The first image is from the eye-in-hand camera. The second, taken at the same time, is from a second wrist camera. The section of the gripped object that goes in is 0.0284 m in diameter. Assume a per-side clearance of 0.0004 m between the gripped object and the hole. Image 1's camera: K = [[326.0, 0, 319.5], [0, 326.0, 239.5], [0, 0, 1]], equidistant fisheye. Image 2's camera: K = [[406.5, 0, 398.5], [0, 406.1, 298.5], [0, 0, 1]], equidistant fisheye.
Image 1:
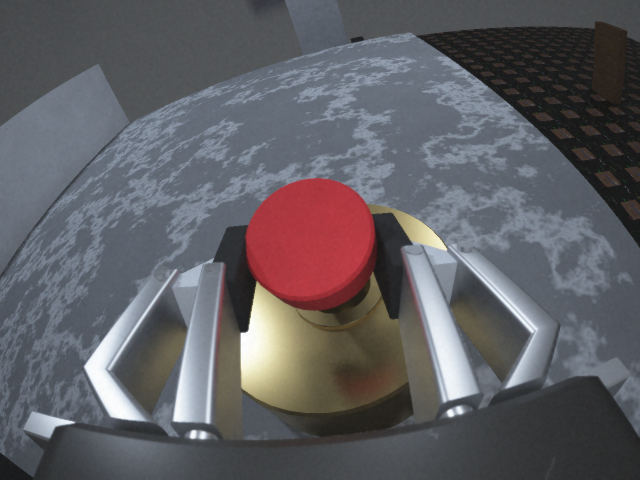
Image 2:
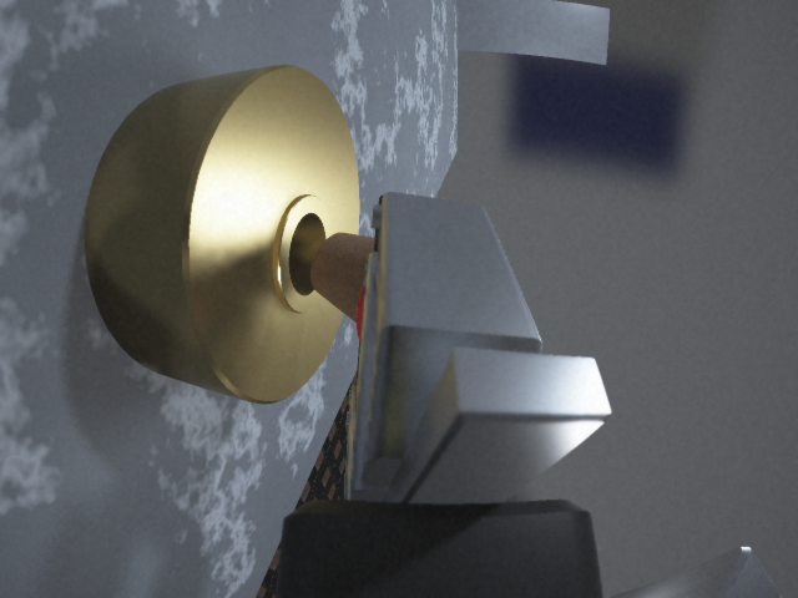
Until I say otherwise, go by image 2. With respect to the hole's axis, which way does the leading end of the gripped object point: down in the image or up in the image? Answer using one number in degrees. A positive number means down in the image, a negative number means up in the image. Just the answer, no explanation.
-14
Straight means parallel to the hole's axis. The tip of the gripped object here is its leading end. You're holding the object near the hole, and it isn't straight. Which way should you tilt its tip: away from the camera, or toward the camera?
toward
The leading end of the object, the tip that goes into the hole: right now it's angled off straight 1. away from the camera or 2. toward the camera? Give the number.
1
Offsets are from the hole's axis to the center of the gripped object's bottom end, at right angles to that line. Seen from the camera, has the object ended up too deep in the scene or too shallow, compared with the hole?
Too shallow
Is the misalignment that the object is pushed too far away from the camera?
No
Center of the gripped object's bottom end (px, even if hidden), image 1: [332, 275]
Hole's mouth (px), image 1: [337, 285]
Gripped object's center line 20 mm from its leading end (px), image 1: [321, 258]
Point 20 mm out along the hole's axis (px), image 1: [325, 254]
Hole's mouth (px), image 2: [309, 254]
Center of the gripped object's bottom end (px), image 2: [334, 264]
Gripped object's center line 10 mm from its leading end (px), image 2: [357, 274]
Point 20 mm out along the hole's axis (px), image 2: [362, 259]
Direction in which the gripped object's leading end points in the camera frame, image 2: [-0.81, -0.36, 0.46]
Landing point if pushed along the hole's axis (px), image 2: [304, 261]
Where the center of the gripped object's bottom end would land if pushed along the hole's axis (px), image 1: [338, 291]
